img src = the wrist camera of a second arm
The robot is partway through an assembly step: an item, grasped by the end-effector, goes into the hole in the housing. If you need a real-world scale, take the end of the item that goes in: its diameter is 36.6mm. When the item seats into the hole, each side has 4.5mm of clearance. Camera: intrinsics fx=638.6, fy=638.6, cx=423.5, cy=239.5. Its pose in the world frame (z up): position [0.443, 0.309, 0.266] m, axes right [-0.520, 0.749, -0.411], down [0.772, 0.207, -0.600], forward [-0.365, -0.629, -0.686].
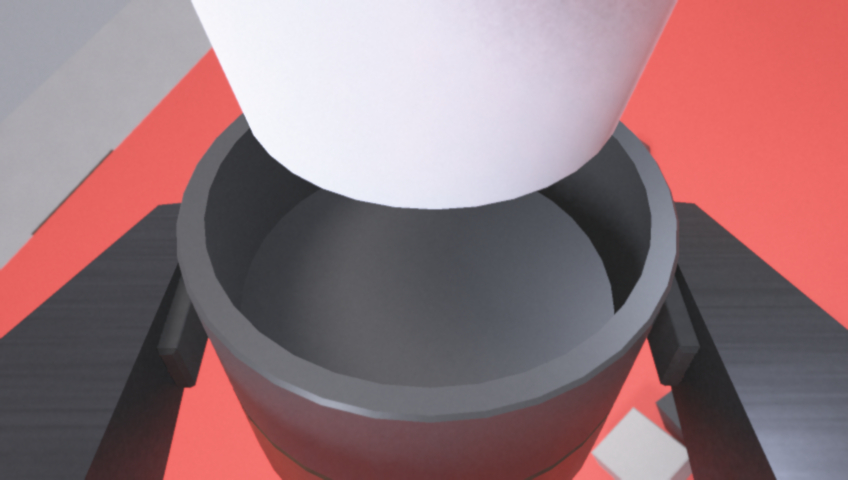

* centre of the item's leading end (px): (432, 73)
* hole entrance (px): (427, 189)
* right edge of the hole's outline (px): (646, 191)
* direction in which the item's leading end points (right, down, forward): [0.00, 0.66, 0.76]
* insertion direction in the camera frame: [0.00, 0.65, 0.76]
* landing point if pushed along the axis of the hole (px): (431, 154)
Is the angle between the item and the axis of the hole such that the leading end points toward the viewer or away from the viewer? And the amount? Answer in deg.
0°
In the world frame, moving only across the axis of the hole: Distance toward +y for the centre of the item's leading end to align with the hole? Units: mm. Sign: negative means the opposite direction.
2.8
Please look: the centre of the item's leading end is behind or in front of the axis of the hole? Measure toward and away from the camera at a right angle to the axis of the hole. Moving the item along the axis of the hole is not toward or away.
behind
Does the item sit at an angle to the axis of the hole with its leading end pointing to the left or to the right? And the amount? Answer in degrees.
0°
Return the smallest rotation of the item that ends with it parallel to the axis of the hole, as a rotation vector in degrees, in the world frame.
[0, 0, 0]
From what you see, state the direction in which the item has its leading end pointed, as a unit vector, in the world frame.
[0.23, -0.34, -0.91]
